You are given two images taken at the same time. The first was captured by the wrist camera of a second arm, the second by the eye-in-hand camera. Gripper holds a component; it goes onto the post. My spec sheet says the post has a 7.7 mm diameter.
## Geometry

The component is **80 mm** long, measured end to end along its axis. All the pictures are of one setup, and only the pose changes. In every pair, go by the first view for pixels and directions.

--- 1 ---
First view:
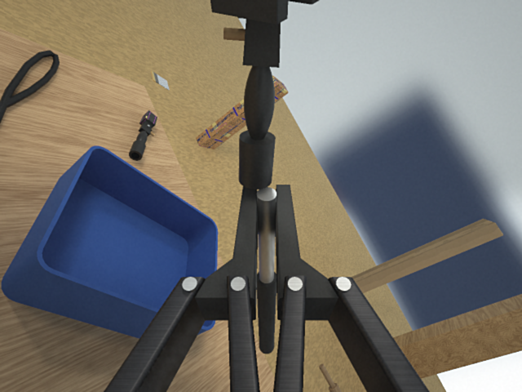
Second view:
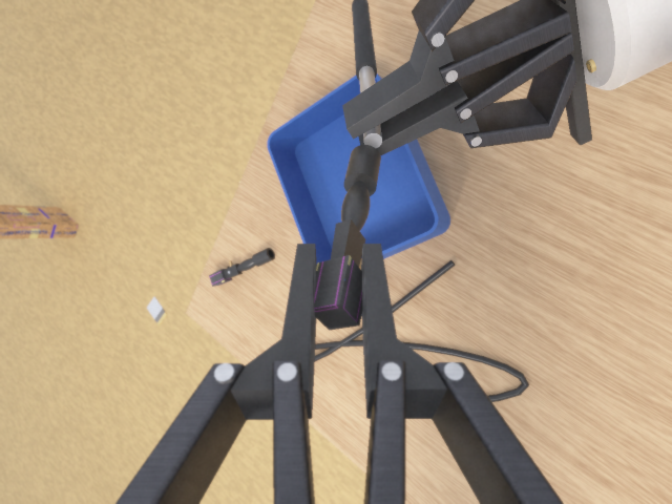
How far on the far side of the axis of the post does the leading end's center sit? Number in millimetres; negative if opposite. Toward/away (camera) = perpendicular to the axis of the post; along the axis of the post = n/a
6.1
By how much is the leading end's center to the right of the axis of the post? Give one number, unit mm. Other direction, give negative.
-4.4
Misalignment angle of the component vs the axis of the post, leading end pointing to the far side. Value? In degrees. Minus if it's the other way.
-9
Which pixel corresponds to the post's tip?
(266, 193)
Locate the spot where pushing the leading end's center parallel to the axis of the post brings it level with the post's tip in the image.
(255, 183)

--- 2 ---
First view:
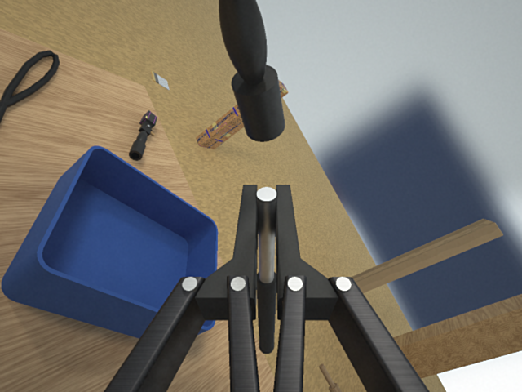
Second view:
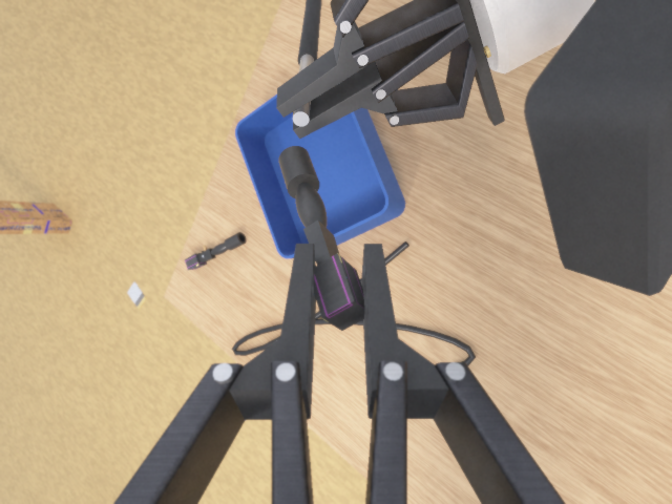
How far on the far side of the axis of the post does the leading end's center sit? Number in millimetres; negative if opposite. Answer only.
1.8
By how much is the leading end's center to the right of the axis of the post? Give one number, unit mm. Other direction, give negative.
-0.4
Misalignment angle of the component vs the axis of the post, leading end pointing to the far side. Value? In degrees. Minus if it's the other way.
13
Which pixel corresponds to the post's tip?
(266, 193)
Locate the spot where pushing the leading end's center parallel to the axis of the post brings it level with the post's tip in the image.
(265, 190)

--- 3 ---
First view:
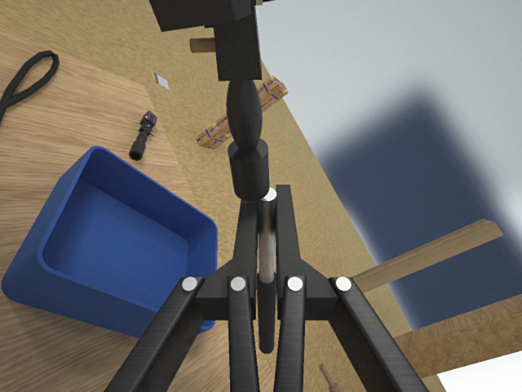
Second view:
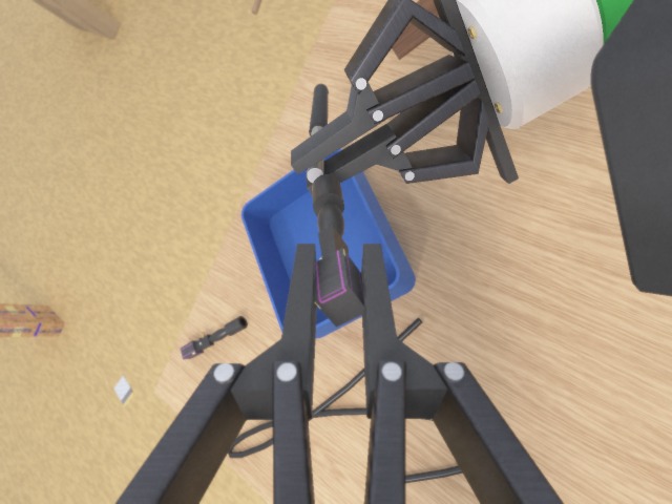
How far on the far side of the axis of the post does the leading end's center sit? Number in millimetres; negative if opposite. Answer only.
-2.6
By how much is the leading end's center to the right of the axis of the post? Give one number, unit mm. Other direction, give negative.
-5.6
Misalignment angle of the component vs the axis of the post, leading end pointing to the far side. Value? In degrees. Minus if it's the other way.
3
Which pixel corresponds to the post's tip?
(266, 193)
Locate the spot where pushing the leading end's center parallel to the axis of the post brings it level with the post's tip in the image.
(252, 198)

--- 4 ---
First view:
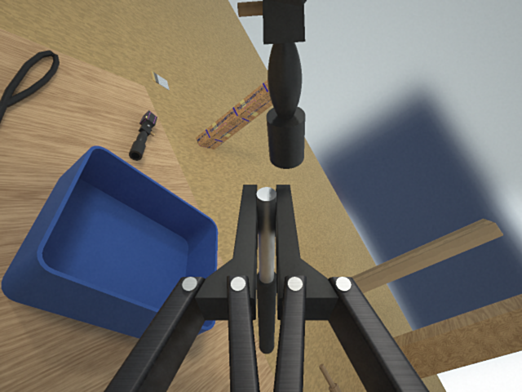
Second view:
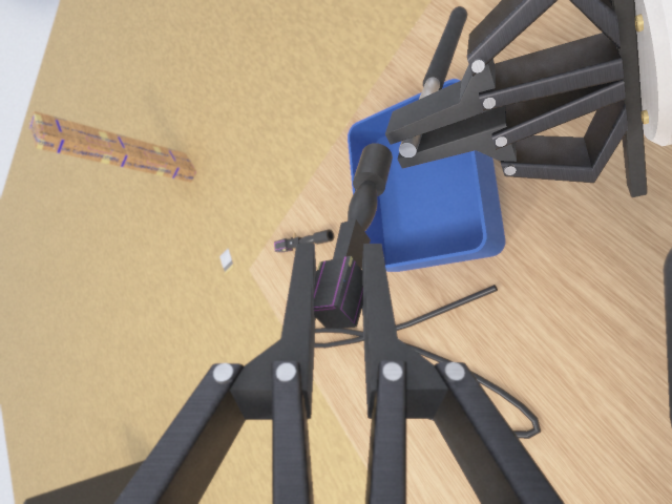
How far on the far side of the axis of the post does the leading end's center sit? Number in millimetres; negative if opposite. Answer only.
8.5
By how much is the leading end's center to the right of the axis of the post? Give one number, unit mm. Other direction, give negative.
7.3
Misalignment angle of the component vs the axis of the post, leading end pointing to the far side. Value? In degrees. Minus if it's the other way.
4
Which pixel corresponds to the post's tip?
(266, 193)
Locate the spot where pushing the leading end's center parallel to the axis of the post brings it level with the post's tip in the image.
(285, 179)

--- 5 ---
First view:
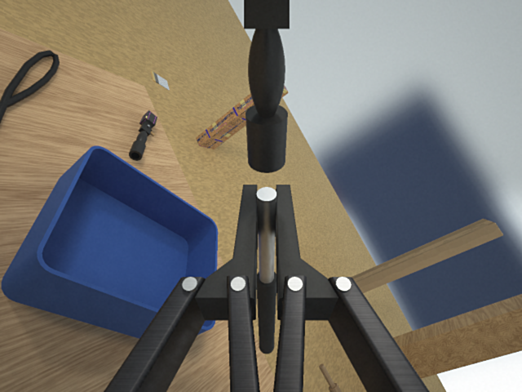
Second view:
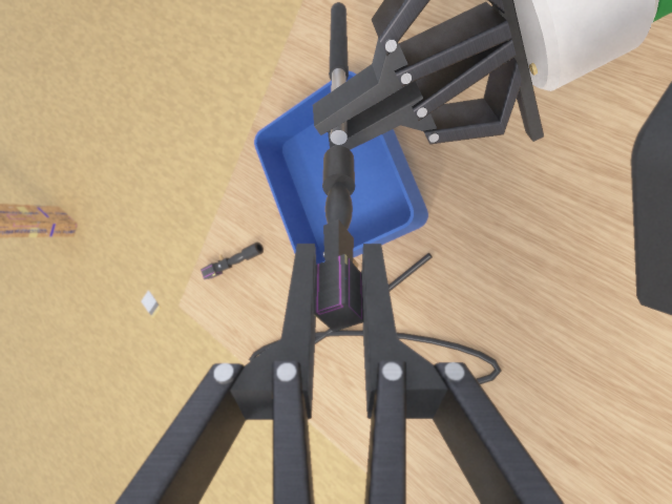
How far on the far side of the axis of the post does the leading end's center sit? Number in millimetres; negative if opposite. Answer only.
0.0
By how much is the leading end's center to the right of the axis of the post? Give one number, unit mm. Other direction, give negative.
0.0
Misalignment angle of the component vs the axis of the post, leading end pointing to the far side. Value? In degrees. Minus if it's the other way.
0
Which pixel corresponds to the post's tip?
(266, 193)
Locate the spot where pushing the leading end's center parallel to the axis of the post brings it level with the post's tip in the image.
(266, 193)
